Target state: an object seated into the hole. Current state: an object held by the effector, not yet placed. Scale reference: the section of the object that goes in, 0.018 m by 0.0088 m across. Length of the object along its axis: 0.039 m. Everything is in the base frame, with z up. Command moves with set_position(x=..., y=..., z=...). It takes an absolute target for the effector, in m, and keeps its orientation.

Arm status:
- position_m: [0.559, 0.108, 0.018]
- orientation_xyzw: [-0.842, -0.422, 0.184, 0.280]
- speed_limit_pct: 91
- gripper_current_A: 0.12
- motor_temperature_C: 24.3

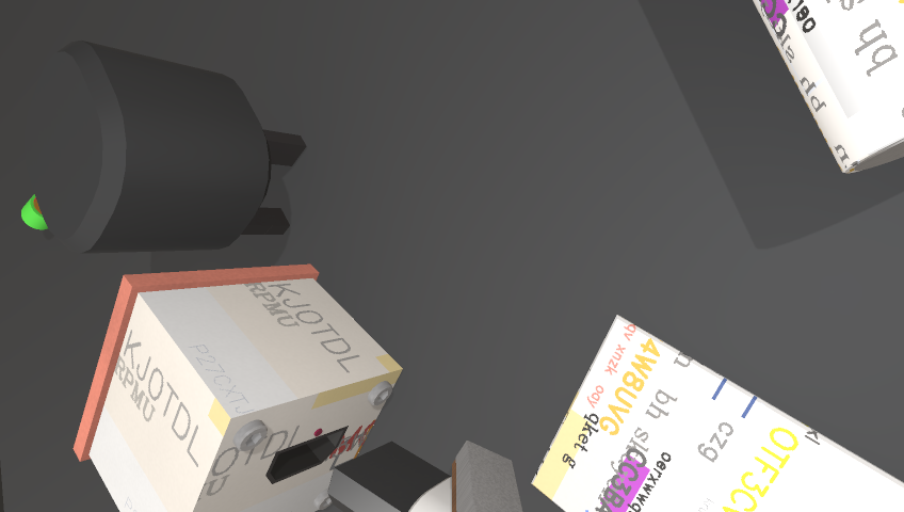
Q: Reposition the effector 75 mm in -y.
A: set_position(x=0.559, y=0.033, z=0.018)
